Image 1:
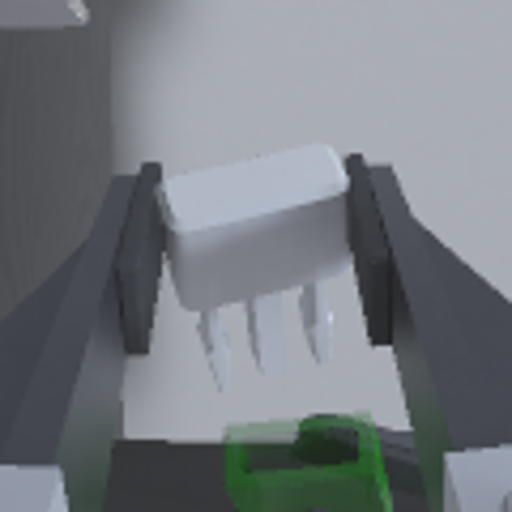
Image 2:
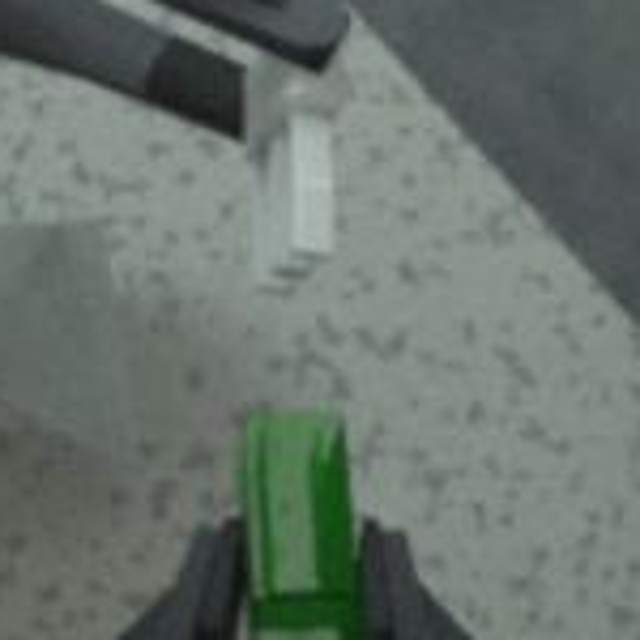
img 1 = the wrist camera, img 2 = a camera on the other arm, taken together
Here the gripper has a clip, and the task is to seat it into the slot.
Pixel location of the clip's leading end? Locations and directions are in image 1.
(268, 361)
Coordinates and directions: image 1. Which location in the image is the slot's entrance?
(298, 449)
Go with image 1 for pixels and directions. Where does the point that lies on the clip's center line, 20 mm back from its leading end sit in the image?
(259, 273)
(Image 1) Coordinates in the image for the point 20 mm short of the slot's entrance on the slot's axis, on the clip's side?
(276, 387)
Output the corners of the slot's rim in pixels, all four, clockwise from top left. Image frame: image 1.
(237, 435), (356, 424), (360, 462), (238, 473)
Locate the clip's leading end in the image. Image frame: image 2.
(293, 274)
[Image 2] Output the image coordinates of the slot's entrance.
(286, 443)
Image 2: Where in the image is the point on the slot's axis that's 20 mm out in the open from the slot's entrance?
(277, 296)
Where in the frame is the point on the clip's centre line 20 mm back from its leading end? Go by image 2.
(292, 140)
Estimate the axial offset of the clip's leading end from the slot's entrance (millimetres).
23.4
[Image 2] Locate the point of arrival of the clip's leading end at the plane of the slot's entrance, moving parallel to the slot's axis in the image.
(305, 443)
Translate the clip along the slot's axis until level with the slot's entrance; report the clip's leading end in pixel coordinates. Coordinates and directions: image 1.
(295, 436)
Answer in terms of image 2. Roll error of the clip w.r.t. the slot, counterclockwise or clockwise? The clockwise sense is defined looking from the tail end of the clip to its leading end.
counterclockwise
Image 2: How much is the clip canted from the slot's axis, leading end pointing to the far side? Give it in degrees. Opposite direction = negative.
6
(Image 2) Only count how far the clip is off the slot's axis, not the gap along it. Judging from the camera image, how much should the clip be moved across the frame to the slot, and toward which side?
2.2 mm toward the left
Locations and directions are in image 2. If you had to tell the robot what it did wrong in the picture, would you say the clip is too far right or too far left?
I'd say it's too far right.
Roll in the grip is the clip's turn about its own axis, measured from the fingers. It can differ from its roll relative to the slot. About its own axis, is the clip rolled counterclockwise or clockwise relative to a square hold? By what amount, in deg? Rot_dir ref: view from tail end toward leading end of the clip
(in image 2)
15° counterclockwise
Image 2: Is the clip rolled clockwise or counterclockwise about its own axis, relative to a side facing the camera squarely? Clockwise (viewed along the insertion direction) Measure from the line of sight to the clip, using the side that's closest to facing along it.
counterclockwise
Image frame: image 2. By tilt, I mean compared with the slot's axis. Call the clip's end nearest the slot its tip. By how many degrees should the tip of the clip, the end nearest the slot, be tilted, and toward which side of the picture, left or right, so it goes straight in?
3° to the right
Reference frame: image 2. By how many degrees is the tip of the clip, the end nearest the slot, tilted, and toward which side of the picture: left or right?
3° to the left
